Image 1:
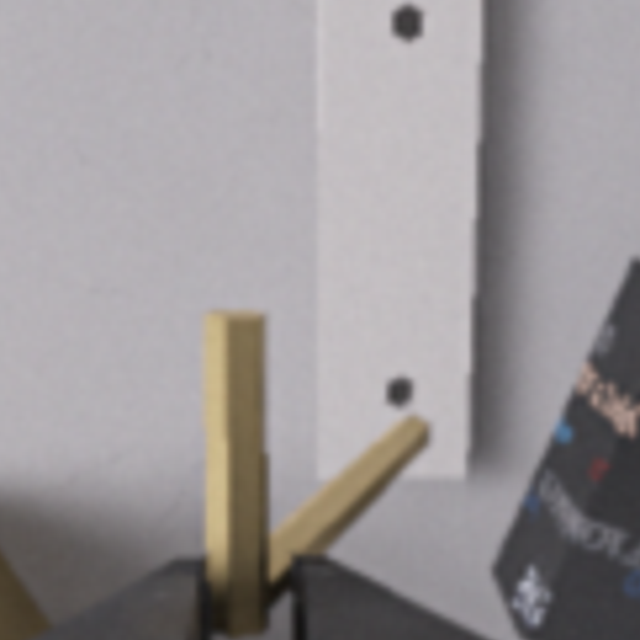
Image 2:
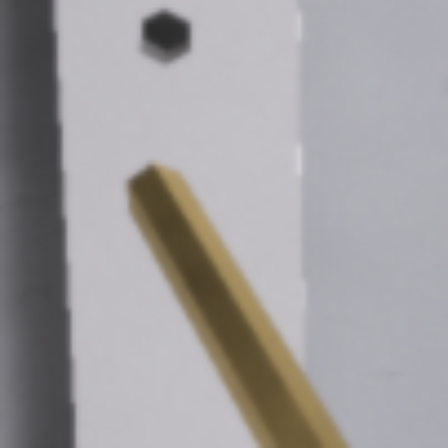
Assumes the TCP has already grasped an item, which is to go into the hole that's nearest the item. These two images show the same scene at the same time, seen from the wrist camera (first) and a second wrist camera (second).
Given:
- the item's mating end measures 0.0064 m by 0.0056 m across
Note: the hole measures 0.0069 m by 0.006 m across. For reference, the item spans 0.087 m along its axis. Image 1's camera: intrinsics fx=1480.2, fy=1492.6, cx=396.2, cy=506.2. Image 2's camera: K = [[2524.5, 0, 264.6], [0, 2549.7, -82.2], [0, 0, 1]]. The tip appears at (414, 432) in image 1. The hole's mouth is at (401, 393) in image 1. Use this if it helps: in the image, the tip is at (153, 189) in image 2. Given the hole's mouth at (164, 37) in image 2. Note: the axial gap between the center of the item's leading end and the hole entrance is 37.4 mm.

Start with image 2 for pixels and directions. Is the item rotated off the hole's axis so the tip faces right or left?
Left
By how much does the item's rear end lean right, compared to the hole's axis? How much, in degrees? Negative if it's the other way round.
+17
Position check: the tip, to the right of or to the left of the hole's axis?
Right
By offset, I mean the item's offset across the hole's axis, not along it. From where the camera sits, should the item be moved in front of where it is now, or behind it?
in front
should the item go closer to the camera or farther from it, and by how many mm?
closer to the camera, 1.8 mm
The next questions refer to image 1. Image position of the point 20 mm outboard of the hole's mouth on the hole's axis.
(410, 418)
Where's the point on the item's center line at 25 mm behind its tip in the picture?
(376, 468)
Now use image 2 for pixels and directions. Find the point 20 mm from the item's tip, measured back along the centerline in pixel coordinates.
(205, 279)
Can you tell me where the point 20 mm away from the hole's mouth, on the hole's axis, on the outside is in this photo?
(153, 104)
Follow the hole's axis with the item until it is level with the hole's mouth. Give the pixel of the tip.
(173, 53)
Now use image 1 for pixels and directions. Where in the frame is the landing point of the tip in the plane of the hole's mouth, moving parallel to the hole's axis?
(396, 382)
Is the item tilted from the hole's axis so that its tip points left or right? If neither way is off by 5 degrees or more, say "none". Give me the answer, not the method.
Right
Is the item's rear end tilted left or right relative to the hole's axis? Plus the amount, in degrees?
17 degrees left
